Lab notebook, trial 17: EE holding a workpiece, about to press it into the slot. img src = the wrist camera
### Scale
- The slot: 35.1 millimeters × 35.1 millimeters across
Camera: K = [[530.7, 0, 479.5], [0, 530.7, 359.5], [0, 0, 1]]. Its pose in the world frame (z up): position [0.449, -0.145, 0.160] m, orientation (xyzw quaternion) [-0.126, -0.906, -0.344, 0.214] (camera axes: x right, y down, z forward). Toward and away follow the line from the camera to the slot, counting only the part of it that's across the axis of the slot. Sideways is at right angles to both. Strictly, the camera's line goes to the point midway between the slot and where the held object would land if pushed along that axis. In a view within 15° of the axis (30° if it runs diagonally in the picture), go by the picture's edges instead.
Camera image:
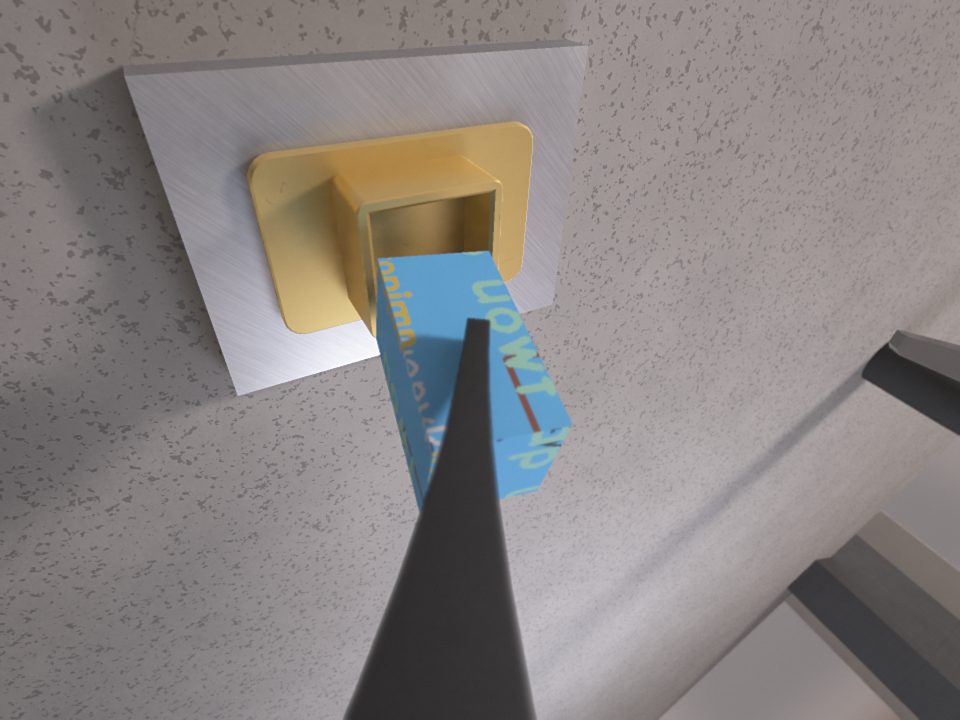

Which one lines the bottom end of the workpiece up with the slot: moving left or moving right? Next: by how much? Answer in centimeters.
Right, 0.7 cm
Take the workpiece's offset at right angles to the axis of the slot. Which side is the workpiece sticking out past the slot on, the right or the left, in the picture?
left
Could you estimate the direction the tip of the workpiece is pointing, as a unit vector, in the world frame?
[-0.20, -0.18, -0.96]
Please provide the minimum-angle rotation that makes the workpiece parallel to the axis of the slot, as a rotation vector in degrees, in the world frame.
[11, -12, 0]
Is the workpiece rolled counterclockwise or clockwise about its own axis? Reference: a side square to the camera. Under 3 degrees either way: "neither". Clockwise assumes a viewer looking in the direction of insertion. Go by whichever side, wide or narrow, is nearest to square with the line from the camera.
Clockwise
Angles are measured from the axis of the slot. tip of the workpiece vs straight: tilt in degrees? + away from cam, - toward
-4°
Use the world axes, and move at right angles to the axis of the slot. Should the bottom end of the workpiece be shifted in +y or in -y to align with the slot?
-y
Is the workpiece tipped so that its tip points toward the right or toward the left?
Its tip points toward the right.
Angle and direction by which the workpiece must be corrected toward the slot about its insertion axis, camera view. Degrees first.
3° counterclockwise
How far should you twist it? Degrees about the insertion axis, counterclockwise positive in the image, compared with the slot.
+3
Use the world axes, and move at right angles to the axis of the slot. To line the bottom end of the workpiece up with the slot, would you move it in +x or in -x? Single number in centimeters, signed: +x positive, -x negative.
-0.7
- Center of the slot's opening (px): x=436, y=263
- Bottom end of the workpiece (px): x=429, y=296
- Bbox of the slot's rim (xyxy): [370, 193, 492, 329]
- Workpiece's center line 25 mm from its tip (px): x=454, y=366
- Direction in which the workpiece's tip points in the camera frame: [-0.30, -0.76, 0.58]
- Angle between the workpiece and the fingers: 25 degrees
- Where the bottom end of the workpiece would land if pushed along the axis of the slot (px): x=416, y=280
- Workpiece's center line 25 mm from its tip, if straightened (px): x=472, y=346
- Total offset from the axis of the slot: 0.7 cm
